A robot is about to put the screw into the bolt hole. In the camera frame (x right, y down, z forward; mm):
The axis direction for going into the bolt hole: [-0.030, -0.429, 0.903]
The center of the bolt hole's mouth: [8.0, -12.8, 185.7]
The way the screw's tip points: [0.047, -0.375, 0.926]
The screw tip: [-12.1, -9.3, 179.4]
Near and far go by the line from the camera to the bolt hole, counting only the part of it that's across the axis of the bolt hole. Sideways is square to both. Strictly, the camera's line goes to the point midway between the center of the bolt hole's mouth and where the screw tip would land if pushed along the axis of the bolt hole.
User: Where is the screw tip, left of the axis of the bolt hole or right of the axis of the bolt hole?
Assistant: Left
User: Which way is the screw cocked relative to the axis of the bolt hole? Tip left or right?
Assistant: Right
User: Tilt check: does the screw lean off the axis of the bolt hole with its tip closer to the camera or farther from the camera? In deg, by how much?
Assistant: 4° farther
